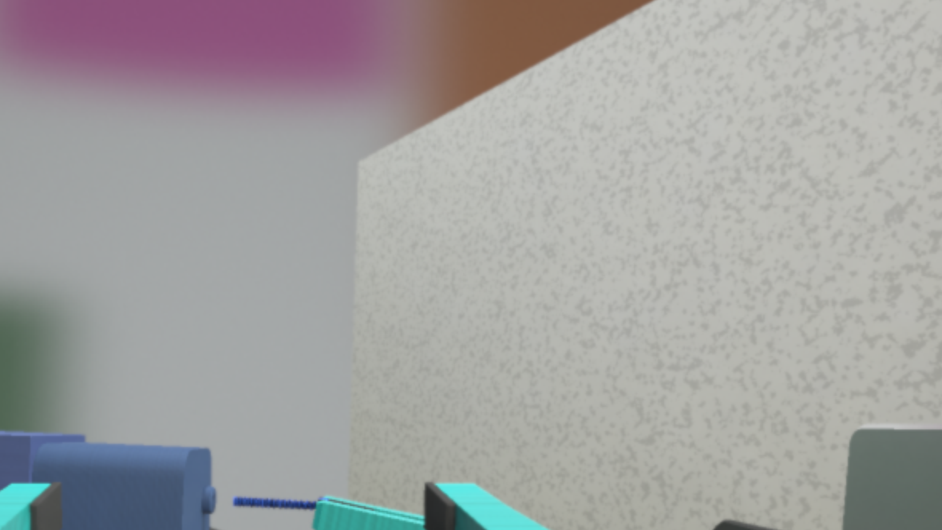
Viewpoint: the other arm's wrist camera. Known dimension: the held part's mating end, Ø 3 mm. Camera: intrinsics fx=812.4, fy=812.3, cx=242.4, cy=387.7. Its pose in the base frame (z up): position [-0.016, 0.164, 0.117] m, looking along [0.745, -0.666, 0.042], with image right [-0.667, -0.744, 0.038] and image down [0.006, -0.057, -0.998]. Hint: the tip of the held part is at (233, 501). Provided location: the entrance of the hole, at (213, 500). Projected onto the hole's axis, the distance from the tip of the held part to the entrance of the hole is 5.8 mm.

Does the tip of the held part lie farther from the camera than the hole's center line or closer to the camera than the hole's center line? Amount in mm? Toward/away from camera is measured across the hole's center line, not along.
Unclear from this view: somewhere between 2.0 mm closer and 9.0 mm farther. I'd look again from closer, or from another side.

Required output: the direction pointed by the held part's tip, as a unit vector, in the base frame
[0.77, 0.63, 0.00]
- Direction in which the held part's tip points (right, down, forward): [-0.99, -0.03, 0.15]
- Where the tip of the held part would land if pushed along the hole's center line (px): (214, 500)
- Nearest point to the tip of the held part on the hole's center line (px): (233, 501)
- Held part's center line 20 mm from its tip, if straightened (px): (303, 505)
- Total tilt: 0.1 degrees
